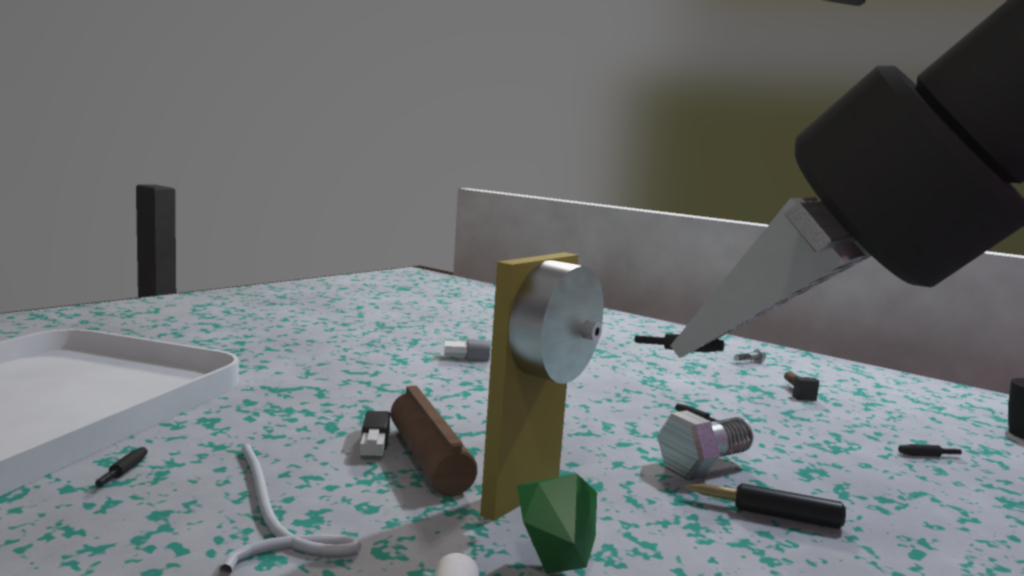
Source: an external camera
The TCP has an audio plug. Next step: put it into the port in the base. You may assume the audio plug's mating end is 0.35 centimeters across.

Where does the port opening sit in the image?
(597, 331)

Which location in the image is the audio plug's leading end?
(635, 338)

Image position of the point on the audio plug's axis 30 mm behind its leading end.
(703, 344)

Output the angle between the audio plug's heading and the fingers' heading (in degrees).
41°

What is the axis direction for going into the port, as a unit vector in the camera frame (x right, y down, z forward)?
[-0.81, -0.16, 0.56]

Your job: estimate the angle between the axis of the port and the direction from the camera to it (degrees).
63°

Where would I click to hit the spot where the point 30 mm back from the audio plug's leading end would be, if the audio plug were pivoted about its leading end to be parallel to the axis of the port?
(699, 353)

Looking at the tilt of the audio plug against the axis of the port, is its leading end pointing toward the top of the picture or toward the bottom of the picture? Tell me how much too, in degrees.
down, 8°

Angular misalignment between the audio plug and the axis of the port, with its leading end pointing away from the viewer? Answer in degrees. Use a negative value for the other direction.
-6

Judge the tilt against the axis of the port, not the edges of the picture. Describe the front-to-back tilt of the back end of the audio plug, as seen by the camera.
Leaning away from the camera

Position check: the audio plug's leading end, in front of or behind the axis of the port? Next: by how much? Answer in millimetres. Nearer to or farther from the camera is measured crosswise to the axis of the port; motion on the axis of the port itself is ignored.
0 mm
